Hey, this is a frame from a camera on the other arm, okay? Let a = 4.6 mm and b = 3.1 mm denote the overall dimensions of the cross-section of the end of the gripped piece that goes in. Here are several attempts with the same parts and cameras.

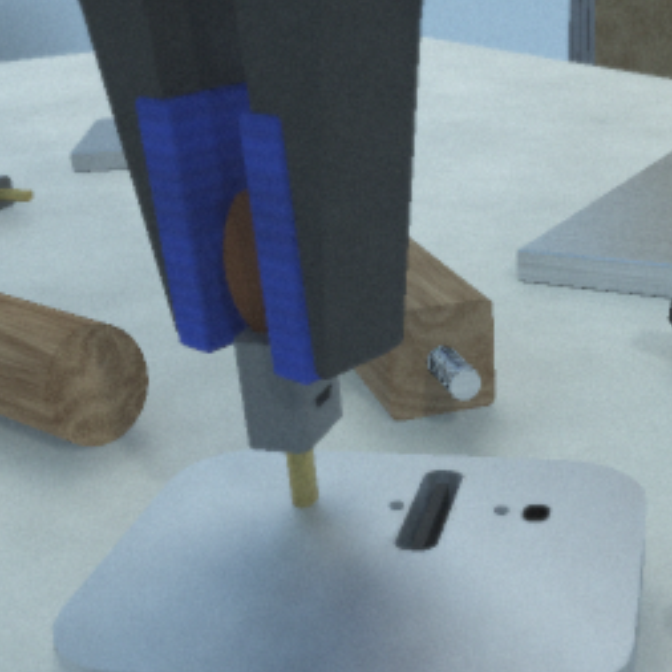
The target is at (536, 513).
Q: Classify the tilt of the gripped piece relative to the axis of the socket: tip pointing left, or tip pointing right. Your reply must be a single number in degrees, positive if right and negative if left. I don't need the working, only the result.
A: 0
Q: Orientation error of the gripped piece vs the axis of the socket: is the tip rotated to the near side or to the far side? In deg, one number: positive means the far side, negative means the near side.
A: 0
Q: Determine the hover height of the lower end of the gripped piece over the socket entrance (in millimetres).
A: 0

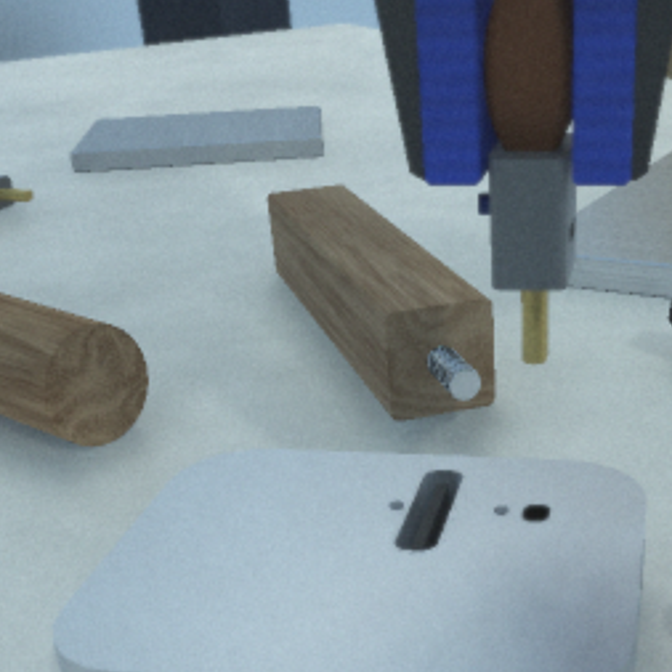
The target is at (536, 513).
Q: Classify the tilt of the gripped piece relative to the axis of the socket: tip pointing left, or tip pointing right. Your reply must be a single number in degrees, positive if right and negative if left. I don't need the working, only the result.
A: 0
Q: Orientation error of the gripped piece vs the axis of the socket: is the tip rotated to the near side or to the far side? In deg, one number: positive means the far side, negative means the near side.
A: 0
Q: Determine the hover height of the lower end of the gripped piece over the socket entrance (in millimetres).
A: 22

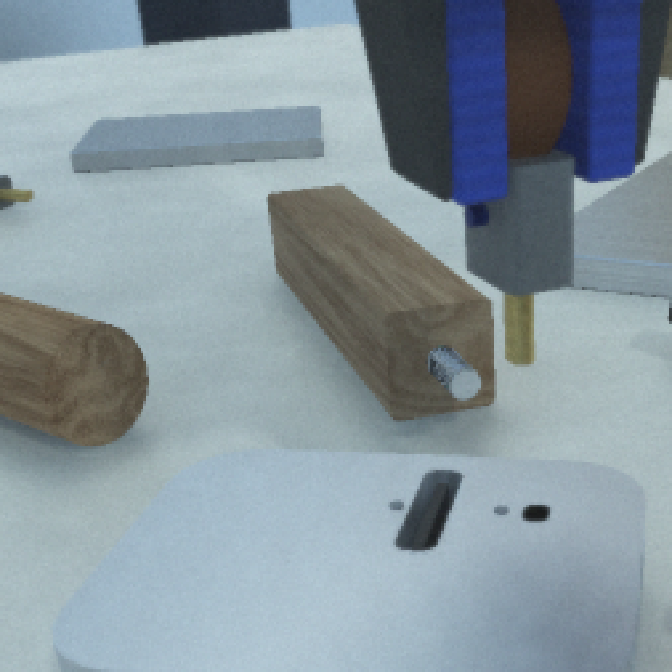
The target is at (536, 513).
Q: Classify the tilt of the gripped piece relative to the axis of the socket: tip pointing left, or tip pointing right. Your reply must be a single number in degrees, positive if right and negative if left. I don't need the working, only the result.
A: 0
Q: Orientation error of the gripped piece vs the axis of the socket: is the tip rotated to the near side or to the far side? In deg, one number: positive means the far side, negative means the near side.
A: 0
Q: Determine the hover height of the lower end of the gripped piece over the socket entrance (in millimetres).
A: 20

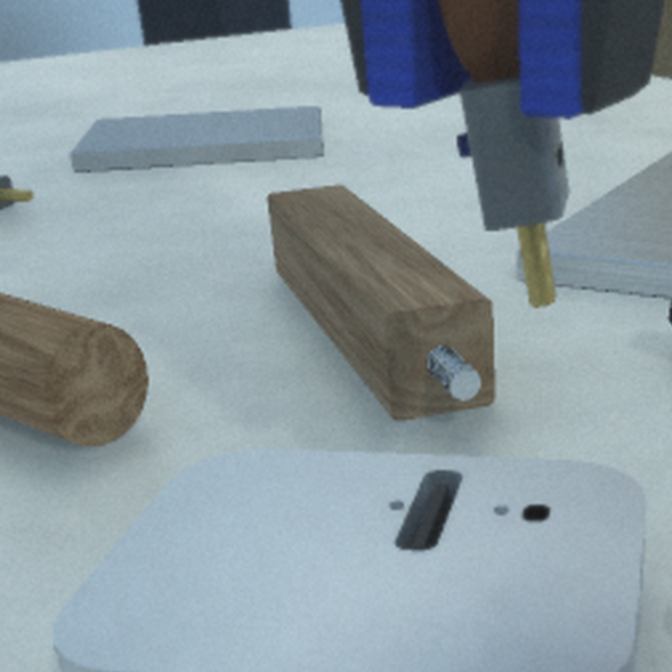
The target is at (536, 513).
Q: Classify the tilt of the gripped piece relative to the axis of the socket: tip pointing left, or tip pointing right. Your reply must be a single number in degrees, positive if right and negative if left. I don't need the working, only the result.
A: +9
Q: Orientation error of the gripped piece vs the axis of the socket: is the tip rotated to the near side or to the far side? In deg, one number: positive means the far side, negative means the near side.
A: -1
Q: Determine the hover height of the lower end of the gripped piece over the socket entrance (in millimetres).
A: 30

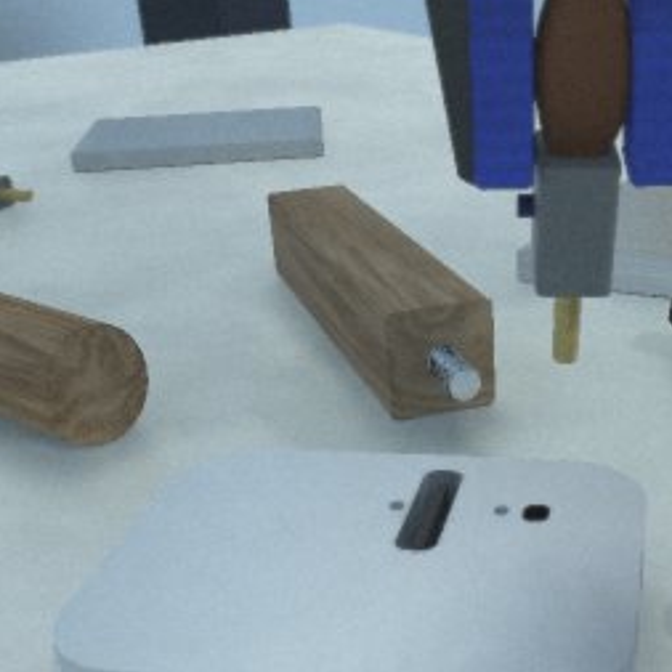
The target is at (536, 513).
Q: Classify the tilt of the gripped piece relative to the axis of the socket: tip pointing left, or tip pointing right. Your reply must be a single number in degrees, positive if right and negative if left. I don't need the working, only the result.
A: -3
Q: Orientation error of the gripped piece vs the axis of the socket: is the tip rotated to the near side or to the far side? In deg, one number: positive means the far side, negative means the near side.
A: +6
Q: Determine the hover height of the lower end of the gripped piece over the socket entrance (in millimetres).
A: 22

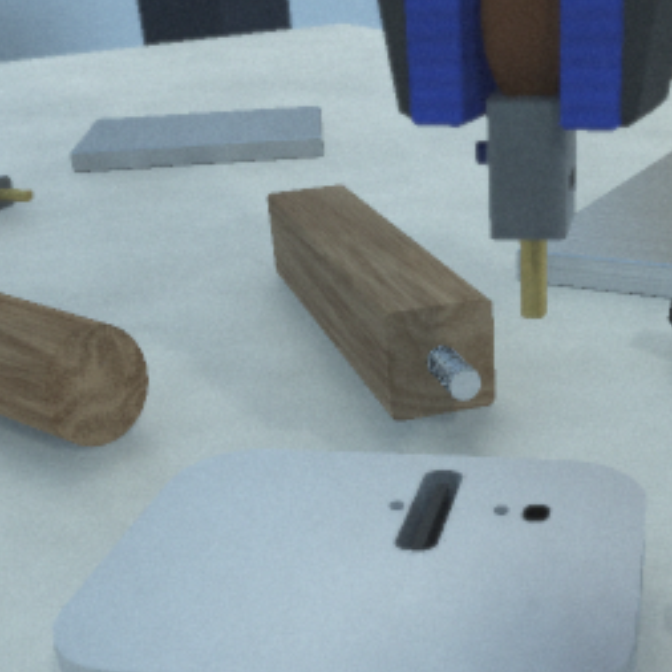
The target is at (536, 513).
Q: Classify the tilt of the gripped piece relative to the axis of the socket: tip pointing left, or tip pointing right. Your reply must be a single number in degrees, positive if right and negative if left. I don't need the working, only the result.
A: 0
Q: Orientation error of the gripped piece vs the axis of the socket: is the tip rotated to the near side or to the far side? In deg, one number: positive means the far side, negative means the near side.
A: 0
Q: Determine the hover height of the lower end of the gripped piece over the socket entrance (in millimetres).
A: 27

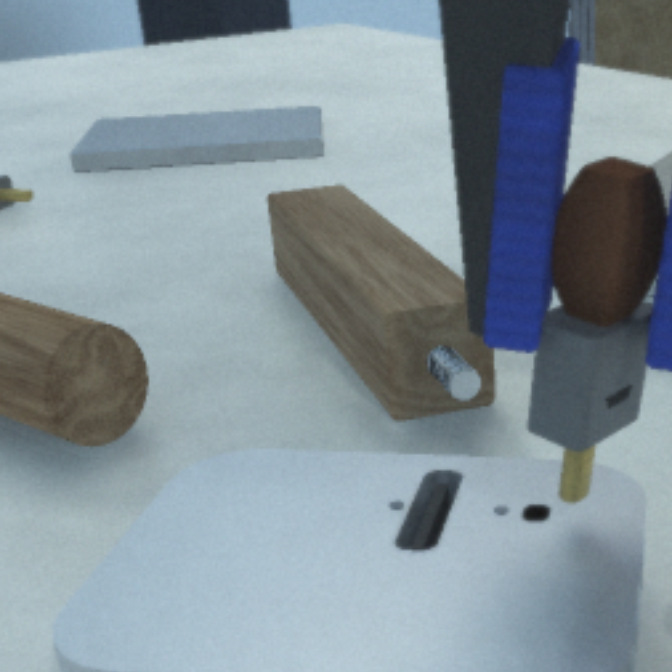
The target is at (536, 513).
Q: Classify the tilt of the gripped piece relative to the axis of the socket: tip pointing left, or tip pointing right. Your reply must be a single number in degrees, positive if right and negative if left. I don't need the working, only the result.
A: -6
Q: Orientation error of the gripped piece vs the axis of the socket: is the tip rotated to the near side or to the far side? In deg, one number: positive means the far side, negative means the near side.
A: +4
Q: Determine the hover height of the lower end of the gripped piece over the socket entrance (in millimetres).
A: 4

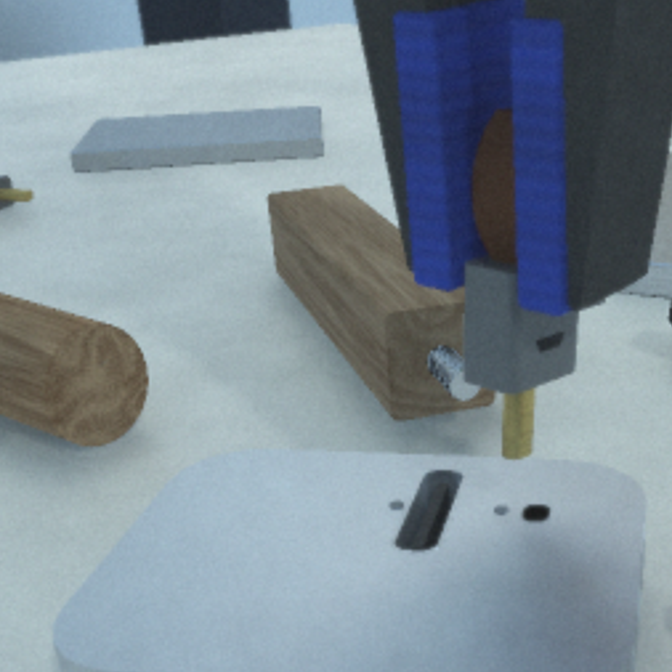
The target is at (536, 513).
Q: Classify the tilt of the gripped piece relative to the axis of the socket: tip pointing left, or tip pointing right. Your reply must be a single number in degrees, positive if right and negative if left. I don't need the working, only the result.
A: -3
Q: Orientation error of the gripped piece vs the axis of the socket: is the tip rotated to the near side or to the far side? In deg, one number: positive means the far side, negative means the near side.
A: -4
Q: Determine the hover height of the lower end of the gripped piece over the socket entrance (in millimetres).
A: 8
